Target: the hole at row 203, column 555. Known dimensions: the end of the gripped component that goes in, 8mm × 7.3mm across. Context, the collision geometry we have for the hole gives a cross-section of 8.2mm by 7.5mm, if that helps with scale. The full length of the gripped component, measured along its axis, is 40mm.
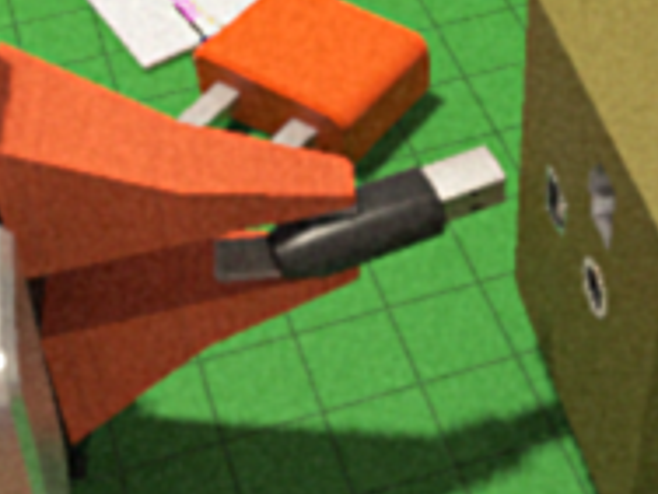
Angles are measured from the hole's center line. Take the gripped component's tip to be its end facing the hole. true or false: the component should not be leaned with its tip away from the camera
true
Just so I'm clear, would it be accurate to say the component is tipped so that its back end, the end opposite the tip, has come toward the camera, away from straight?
Yes
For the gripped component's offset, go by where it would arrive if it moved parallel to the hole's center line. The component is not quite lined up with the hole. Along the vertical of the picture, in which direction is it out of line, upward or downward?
Upward
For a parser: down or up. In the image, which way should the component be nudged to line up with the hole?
down
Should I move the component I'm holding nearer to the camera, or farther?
I should move it nearer.
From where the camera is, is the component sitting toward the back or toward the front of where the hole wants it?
back
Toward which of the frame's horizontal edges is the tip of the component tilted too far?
Toward the top edge
